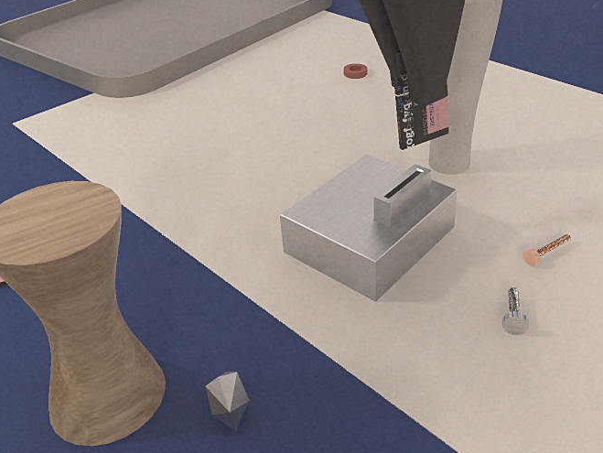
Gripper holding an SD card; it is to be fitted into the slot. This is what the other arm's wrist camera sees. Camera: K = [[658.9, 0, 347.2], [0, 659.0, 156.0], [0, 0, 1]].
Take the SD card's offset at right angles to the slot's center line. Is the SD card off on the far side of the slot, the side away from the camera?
Yes
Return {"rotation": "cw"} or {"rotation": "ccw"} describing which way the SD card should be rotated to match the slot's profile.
{"rotation": "ccw"}
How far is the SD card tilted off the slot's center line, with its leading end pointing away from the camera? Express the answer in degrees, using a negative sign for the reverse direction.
-3.9
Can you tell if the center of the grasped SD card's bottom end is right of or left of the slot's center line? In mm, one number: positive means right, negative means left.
8
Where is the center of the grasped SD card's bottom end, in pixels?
[424, 141]
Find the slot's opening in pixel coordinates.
[403, 182]
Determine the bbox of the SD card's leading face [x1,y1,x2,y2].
[399, 132, 448, 150]
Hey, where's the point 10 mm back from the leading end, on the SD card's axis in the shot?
[423, 119]
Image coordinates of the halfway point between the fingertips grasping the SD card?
[419, 90]
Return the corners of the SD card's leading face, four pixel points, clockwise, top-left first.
[399, 148], [446, 132], [448, 133], [402, 150]
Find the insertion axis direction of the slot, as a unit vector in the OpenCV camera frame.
[0.03, 0.85, 0.53]
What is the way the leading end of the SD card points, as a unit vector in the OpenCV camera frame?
[0.11, 0.88, 0.46]
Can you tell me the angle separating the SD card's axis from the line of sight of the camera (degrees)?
63.5
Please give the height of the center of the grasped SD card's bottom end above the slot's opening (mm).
11
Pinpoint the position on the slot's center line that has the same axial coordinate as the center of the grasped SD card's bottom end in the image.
[403, 159]
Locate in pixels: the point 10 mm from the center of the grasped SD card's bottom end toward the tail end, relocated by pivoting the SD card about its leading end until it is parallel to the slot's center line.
[425, 120]
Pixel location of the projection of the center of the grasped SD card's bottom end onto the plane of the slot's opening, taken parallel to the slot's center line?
[423, 163]
